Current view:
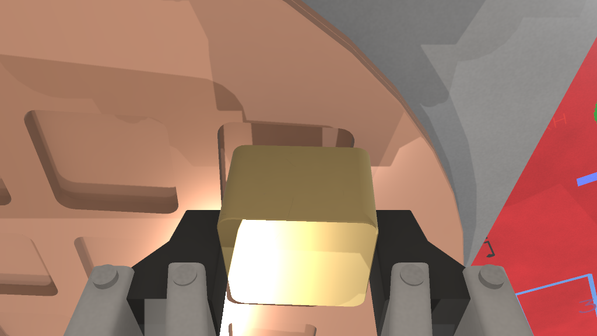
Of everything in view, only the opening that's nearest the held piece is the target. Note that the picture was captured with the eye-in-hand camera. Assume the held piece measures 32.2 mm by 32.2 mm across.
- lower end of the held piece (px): (300, 193)
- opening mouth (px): (283, 176)
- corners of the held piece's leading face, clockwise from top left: (231, 143), (371, 147), (358, 234), (243, 231)
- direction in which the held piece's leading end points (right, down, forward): [0.04, -0.69, 0.72]
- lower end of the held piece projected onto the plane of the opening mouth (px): (300, 177)
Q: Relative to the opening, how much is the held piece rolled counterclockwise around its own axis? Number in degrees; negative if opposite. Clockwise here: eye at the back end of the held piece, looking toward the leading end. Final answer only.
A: +4
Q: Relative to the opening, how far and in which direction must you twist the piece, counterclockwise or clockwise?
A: Twist it 4° clockwise.
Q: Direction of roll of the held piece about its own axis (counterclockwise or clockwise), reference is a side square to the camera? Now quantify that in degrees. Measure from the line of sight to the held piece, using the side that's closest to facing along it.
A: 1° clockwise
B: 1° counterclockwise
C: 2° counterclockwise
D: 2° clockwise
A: C
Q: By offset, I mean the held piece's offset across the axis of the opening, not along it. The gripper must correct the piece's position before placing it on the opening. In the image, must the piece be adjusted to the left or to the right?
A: To the left
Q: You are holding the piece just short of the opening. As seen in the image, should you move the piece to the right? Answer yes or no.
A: No
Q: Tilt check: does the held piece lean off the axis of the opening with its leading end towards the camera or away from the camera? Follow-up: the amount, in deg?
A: 2° towards
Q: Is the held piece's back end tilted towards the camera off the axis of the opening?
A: no
